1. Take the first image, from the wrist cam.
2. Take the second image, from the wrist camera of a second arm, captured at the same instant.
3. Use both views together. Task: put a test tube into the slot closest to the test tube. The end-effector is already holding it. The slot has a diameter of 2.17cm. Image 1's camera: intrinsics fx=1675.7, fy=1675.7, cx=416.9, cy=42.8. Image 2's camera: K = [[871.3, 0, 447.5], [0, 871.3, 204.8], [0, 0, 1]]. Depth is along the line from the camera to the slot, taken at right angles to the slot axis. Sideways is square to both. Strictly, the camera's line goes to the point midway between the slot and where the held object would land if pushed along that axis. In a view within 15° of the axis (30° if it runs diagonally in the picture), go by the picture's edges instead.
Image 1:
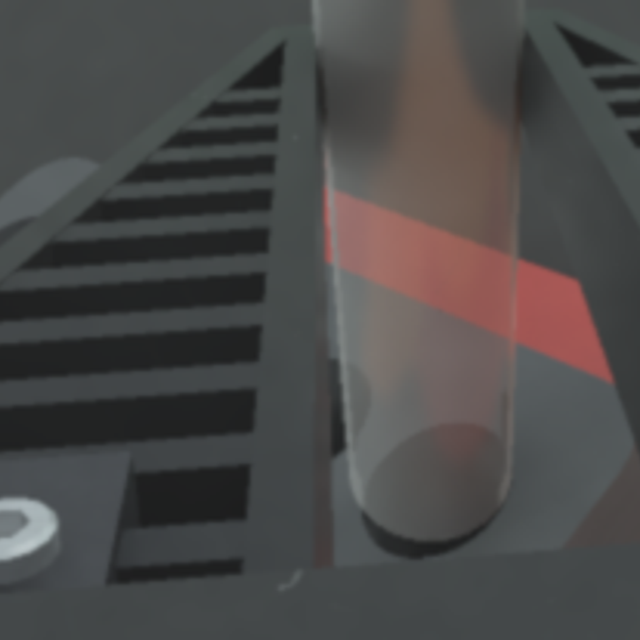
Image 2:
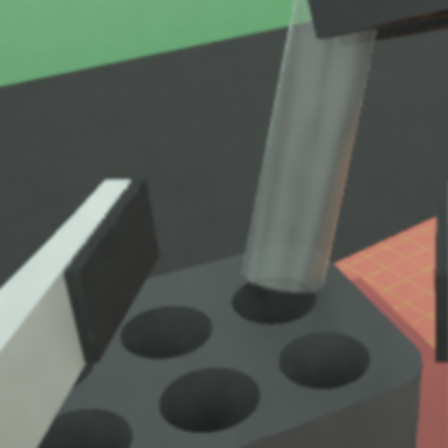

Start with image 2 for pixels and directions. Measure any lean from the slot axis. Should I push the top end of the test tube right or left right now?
Left

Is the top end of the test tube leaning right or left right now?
Right

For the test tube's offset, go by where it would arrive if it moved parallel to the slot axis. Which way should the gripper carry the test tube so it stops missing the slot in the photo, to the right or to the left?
It should carry it to the left.

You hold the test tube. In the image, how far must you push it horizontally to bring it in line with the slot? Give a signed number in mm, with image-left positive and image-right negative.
+2.0 mm

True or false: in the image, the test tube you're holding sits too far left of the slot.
False

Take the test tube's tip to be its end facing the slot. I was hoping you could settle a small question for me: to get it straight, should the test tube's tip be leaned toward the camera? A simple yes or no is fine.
No

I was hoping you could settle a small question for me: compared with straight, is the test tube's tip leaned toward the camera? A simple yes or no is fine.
Yes
